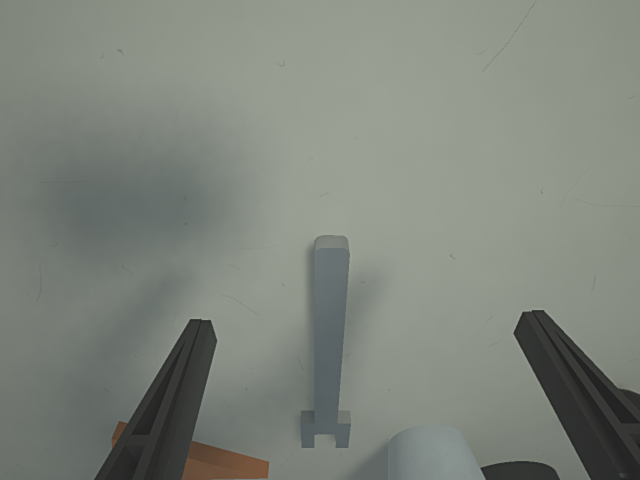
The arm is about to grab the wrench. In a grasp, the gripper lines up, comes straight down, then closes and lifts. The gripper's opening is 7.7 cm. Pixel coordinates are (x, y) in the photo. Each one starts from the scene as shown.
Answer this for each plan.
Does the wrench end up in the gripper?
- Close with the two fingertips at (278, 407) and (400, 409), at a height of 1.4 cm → No.
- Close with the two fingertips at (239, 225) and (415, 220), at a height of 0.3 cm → No.
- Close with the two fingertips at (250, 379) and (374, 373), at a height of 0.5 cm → Yes.
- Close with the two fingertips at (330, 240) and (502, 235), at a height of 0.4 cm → No.
